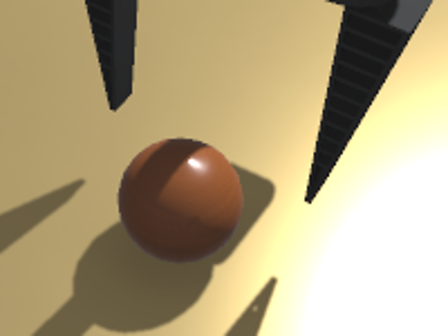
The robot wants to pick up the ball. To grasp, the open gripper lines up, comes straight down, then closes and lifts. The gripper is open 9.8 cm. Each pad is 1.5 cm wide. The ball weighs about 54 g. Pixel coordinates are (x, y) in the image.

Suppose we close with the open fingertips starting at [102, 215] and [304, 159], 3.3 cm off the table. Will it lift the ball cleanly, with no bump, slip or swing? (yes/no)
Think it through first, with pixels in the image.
Way in: clear.
The fingers overlap it by 2.3 cm from their tips.
Width at the pads: 5.4 cm
Once gripped, the pads press on it about 10° from head-on.
Weight: about 54 g
Center of mass: [180, 200], 0.1 cm horizontally from the middle of where it's gripped
The pads can hold that.
Answer: yes
